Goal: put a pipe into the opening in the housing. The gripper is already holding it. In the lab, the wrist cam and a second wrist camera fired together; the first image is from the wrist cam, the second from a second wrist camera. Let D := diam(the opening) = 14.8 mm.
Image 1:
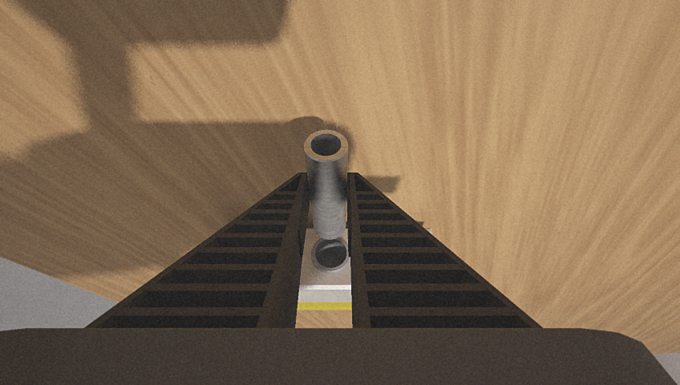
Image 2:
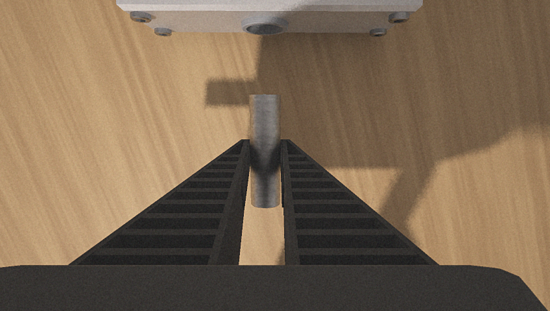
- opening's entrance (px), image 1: (330, 252)
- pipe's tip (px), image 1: (329, 225)
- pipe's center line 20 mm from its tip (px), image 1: (328, 196)
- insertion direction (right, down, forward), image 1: [0.00, 0.58, 0.81]
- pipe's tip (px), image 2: (265, 95)
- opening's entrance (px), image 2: (264, 29)
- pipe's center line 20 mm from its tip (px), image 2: (265, 143)
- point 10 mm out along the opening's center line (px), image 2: (264, 55)
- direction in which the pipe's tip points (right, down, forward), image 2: [0.00, -0.99, -0.17]
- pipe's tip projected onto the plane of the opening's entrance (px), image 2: (264, 29)
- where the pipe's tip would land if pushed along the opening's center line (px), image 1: (330, 253)
